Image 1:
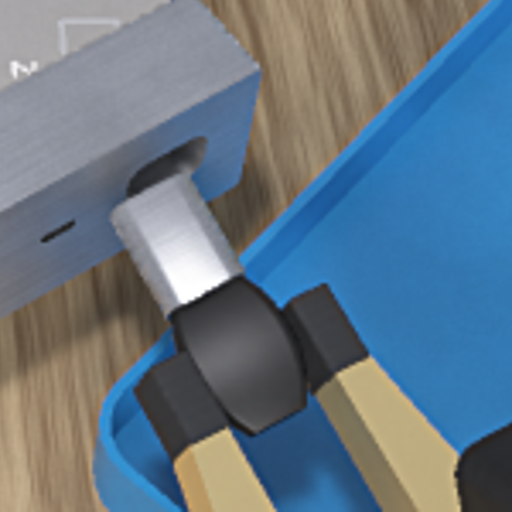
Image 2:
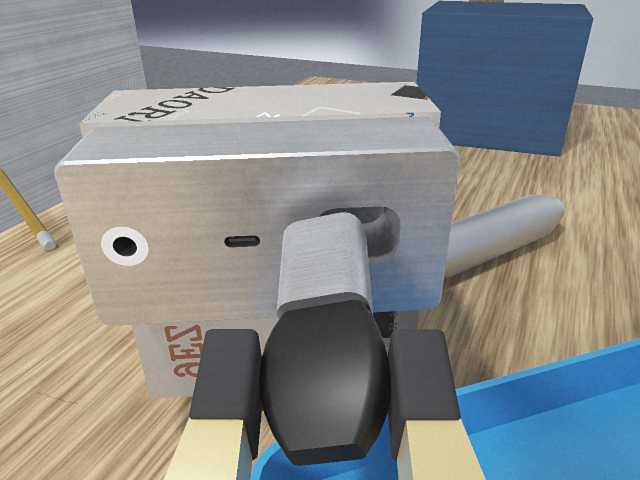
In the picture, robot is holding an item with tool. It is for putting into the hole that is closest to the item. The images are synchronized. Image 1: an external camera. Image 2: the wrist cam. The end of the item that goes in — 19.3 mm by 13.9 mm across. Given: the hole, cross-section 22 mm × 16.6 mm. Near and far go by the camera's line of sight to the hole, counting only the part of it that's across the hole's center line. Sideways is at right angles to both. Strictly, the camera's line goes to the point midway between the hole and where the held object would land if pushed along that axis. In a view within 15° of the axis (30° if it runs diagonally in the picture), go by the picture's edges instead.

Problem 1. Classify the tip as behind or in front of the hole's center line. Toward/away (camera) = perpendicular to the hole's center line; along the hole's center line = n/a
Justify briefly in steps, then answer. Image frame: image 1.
Image 1: tip at (148, 196), hole at (166, 171)
Image 2: tip at (325, 236), hole at (357, 236)
Let g be the gap along the axis, d the offset away from image 1's camera, and s the offset to the right in image 1
s ≈ -6.5 mm
In image 1 it looks 1.6 mm out along the axis: 0.92 g + 0.38 d = 1.6
In image 2 it looks -1.8 mm out along the axis: 0.52 g + 0.84 d - 0.16 s = -1.8
Solving: g = 4.2 mm, d = -6.0 mm
So: In front
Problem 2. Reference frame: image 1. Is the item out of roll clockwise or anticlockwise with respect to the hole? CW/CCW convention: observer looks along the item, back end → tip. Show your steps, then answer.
Across its tip, its midline runs from (111, 215) to (185, 176)
Matched to the hole, that would run from (112, 212) to (184, 179)
So it's rolled about 15° anticlockwise
So: Anticlockwise
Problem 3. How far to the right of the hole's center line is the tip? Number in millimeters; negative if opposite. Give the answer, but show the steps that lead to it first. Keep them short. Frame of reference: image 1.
Tip at (148, 196), hole at (166, 171)
Gap along the axis ≈ 4.2 mm
Pushed straight in, it lands at (136, 181)
Its miss has a component of 29.3 px to the left
Scale that way ≈ 4.54 px/mm
Offset = 29.3 / 4.54 = 6.5 mm
So: -6.5
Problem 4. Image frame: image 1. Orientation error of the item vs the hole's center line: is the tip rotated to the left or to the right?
Right
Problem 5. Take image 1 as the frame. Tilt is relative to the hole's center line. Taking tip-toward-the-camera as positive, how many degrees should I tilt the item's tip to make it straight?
-11 degrees
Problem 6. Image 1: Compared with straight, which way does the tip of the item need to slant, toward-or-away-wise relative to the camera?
Away from the camera
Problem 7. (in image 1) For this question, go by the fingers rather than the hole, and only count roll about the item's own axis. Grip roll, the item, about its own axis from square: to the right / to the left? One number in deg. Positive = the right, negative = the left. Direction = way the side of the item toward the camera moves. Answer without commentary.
-15
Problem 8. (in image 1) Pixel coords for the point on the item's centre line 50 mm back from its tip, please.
(270, 407)
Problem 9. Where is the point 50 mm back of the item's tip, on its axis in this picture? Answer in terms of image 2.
(325, 436)
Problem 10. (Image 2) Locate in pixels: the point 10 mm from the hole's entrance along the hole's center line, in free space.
(362, 257)
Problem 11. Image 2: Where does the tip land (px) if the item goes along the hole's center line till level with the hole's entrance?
(324, 228)
